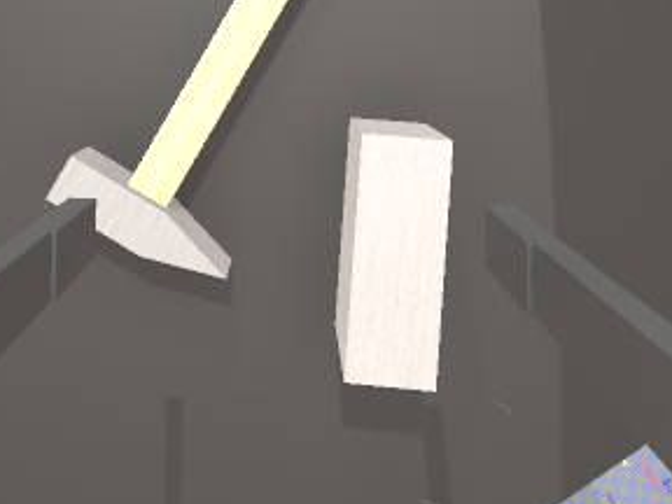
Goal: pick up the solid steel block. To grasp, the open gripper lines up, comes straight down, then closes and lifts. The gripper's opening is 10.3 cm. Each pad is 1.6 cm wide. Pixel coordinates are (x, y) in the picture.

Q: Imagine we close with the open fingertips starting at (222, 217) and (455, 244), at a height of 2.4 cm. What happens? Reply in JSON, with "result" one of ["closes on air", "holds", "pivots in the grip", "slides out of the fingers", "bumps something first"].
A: {"result": "holds"}
